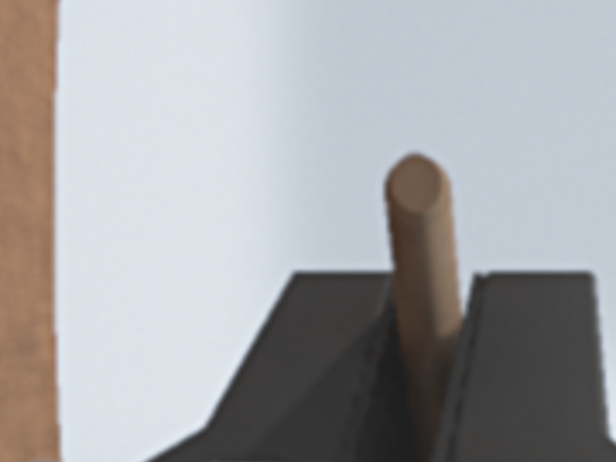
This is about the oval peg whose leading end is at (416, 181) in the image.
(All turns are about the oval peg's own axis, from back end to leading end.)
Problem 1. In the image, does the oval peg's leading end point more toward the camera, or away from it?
Toward
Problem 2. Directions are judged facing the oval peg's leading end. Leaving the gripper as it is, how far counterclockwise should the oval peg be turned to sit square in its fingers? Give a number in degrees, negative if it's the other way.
-13
